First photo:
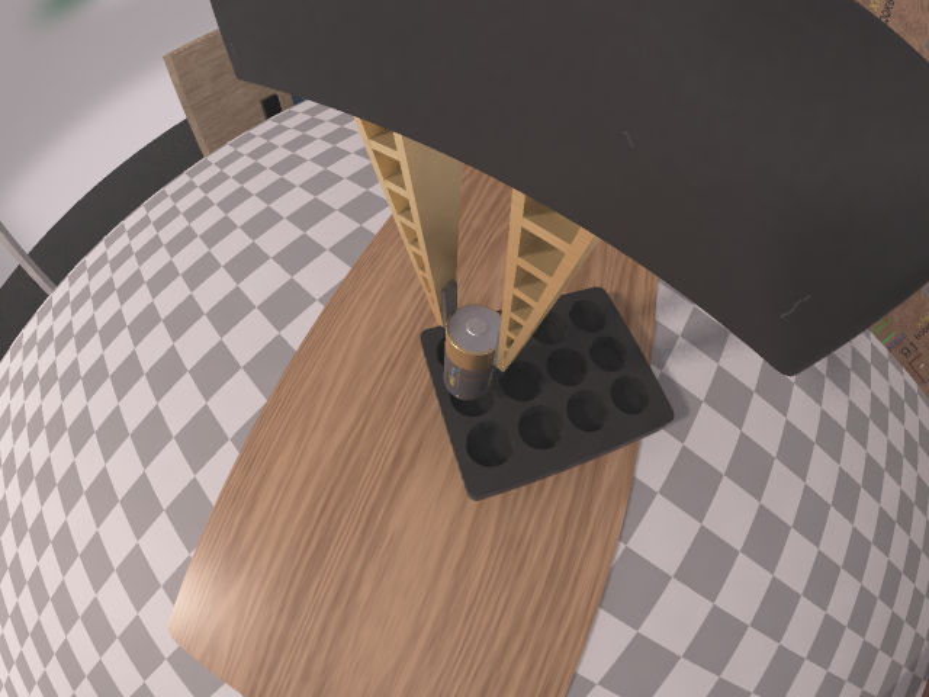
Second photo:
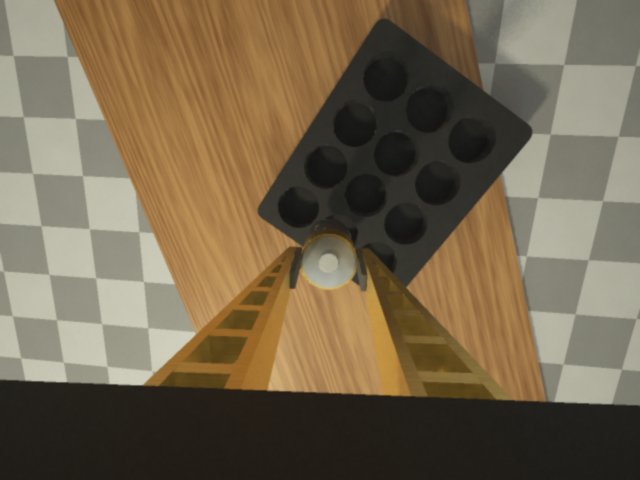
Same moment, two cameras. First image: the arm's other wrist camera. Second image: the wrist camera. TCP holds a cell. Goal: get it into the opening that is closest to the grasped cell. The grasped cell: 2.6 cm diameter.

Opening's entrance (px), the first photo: [472, 395]
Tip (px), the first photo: [467, 378]
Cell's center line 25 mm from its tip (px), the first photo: [471, 356]
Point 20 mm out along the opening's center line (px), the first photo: [473, 380]
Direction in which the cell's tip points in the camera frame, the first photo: [-0.09, 0.50, 0.86]
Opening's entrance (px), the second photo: [337, 234]
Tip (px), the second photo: [329, 240]
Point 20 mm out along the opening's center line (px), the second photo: [335, 242]
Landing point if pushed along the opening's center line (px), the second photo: [331, 234]
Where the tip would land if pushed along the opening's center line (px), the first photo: [467, 390]
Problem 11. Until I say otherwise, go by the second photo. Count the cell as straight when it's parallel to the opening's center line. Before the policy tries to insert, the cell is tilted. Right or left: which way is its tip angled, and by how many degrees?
Left, 4 degrees
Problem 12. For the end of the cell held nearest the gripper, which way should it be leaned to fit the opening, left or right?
left
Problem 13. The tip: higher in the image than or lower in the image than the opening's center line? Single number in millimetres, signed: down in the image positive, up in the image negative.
-0.4
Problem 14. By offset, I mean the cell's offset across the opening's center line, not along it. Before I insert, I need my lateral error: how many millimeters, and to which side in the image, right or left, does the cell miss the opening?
4.1 mm, left
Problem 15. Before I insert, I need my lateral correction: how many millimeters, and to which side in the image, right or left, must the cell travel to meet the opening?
4.1 mm, right
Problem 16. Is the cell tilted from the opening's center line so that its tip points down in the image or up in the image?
Down
